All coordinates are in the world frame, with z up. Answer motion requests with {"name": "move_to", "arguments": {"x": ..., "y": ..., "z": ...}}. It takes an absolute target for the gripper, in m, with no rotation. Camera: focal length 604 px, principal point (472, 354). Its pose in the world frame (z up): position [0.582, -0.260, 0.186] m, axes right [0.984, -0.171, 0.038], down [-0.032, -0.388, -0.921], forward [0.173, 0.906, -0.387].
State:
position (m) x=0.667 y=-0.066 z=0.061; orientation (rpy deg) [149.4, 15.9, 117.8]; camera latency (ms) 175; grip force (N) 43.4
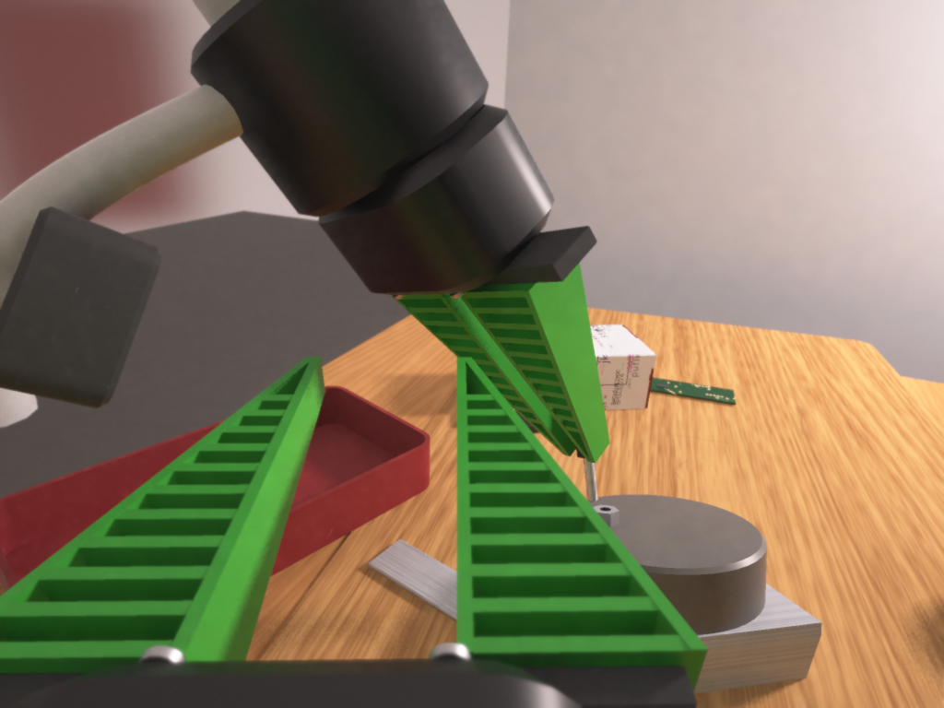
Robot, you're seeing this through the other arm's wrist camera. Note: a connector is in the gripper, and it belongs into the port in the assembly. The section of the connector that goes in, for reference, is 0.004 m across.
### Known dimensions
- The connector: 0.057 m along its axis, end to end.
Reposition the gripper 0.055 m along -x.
{"name": "move_to", "arguments": {"x": 0.612, "y": -0.066, "z": 0.061}}

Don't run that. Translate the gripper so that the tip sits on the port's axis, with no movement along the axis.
{"name": "move_to", "arguments": {"x": 0.673, "y": -0.063, "z": 0.060}}
